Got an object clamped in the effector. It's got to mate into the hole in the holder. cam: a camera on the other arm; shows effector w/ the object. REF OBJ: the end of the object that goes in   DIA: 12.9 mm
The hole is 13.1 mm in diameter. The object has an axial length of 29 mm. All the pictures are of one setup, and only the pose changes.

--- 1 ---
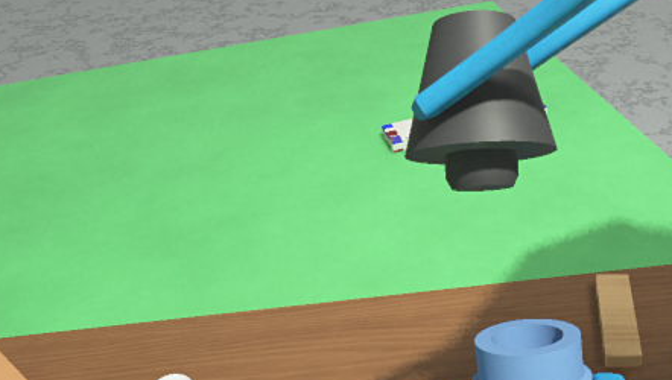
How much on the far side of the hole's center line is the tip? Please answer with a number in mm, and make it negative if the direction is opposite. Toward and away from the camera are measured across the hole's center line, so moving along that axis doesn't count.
1

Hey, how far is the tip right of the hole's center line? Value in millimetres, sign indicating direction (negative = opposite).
-5
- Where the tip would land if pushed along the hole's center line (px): (497, 336)

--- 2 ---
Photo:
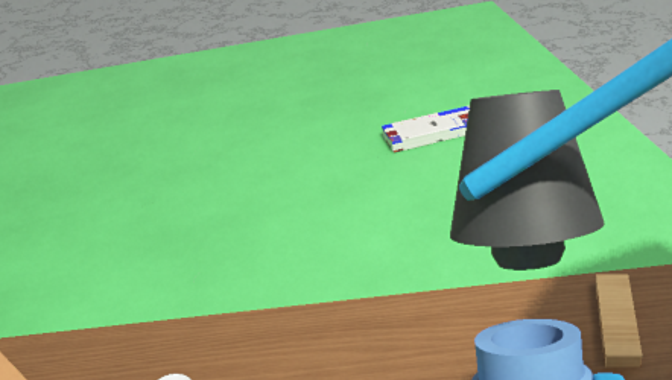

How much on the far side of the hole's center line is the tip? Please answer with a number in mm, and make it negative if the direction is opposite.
-2

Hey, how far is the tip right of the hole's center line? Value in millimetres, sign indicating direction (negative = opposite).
1
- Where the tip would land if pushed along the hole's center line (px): (535, 338)

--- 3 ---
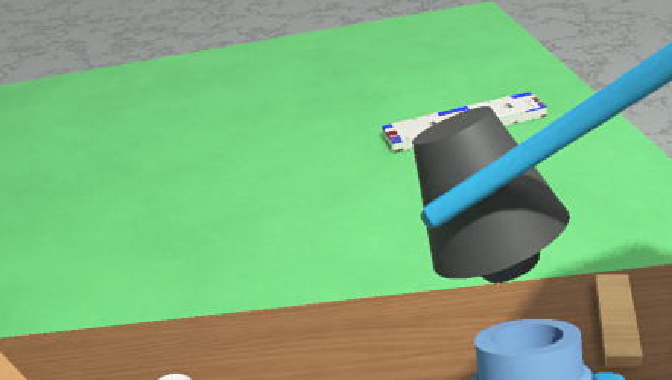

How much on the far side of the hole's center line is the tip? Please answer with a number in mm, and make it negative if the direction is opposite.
6

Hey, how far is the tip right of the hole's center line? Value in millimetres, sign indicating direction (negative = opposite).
-2
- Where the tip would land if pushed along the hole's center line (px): (517, 326)

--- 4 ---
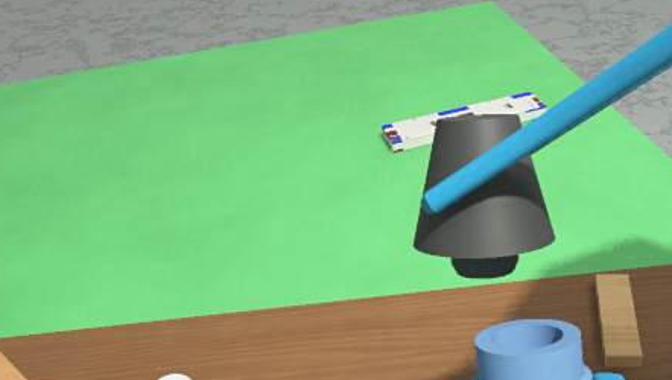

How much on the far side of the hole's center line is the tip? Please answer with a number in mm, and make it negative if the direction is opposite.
8

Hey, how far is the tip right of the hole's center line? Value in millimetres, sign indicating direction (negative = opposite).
-7
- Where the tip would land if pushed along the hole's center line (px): (490, 324)

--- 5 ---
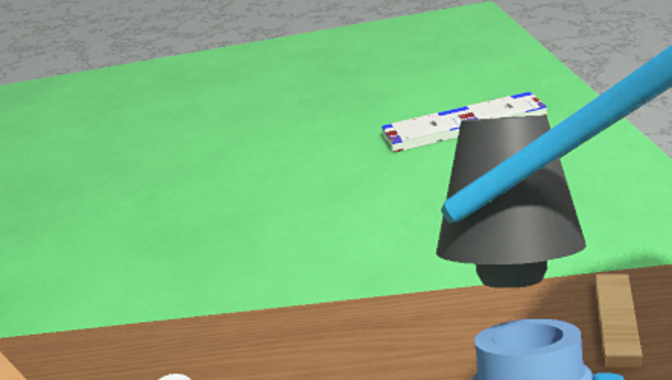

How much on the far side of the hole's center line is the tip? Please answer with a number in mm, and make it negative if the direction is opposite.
1

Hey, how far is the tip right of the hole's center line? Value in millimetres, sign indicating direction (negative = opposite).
-2
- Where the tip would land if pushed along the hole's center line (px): (517, 334)

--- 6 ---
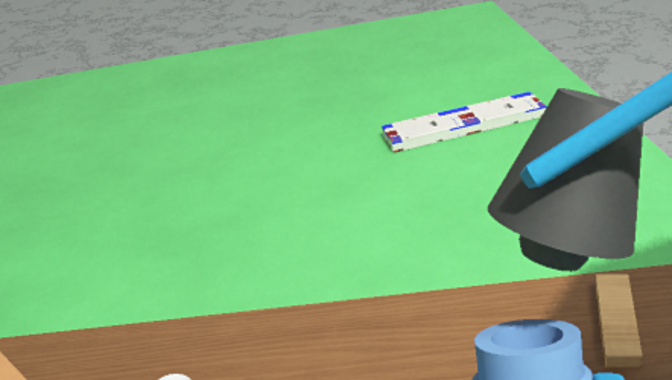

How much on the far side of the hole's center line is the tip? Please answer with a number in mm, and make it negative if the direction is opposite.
2

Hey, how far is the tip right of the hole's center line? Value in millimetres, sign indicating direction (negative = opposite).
5
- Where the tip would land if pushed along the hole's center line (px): (556, 331)

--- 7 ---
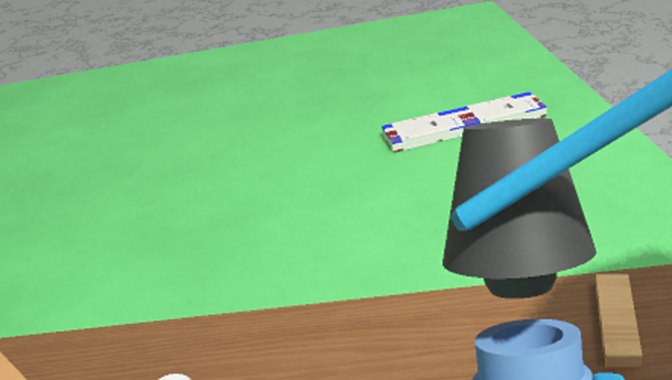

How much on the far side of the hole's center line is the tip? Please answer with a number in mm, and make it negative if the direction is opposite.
-2

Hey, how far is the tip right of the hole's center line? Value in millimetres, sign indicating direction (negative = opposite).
0
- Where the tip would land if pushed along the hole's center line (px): (525, 340)
